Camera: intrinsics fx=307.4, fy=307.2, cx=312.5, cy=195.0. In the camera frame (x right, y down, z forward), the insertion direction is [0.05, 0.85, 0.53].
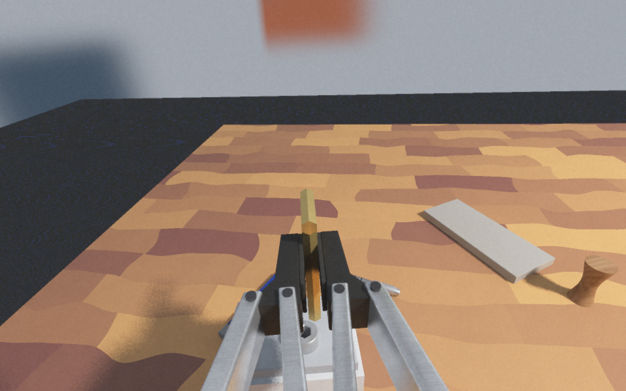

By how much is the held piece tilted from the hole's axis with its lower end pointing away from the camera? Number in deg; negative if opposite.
1
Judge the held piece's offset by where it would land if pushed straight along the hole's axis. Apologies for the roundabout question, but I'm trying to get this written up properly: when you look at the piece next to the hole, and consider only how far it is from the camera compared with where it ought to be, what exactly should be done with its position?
Move it closer to the camera
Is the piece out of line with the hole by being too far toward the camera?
No
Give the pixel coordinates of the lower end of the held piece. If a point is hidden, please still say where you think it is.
(314, 316)
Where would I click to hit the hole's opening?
(304, 331)
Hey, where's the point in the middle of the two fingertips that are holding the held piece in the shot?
(310, 247)
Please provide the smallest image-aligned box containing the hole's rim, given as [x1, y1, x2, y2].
[298, 325, 310, 337]
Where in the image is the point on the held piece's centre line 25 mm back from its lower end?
(313, 288)
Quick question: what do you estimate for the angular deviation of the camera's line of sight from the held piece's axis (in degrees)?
36
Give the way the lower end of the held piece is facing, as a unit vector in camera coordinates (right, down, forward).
[0.04, 0.84, 0.54]
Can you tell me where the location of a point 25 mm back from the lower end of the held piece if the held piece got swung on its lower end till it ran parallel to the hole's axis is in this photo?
(312, 288)
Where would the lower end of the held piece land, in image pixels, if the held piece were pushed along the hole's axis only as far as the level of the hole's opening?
(315, 327)
